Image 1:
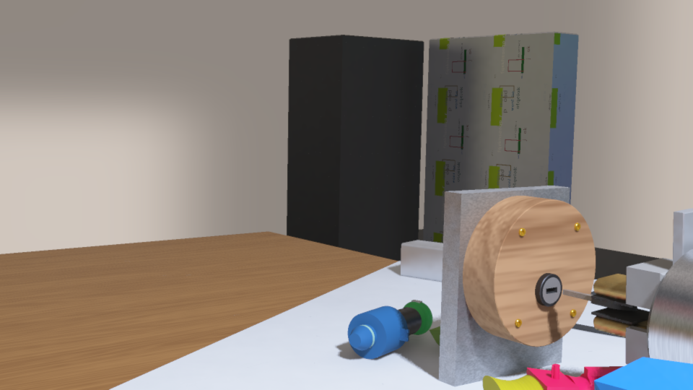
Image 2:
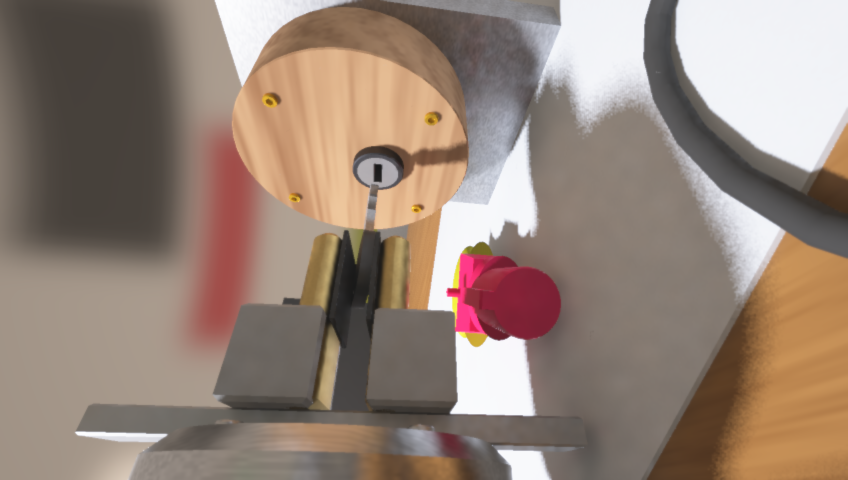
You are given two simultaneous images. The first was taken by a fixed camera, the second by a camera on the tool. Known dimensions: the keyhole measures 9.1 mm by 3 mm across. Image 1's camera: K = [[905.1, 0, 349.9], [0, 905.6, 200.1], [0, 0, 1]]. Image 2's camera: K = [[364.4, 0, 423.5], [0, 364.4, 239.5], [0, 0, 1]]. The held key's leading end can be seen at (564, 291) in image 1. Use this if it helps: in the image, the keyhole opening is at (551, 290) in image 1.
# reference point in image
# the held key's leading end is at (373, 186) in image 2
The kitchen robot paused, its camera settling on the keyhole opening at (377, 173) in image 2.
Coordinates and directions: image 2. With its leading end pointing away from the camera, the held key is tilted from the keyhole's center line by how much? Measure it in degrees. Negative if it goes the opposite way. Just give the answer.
0
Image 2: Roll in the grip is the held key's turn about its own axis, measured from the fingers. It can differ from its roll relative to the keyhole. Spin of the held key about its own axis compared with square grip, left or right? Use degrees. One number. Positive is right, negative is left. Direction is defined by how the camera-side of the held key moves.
13
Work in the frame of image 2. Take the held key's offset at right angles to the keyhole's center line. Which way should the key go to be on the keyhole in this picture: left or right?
right
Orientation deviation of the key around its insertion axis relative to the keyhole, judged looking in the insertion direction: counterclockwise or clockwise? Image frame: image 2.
clockwise
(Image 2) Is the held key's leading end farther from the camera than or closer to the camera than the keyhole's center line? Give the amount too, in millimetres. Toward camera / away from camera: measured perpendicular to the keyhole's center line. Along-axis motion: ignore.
Closer, 1.3 mm
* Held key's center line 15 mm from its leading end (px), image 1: (586, 296)
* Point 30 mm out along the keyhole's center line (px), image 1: (595, 300)
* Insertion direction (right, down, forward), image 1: [-0.59, -0.10, 0.80]
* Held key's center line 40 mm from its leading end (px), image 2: (360, 290)
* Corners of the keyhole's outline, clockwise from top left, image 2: (373, 163), (382, 164), (381, 182), (373, 181)
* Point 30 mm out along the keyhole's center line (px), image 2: (369, 241)
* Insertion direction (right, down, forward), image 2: [0.02, -0.82, 0.57]
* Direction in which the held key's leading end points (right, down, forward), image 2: [0.02, -0.82, 0.57]
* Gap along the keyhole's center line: 8.0 mm
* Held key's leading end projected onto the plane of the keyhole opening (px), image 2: (376, 170)
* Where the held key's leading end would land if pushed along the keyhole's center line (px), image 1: (553, 289)
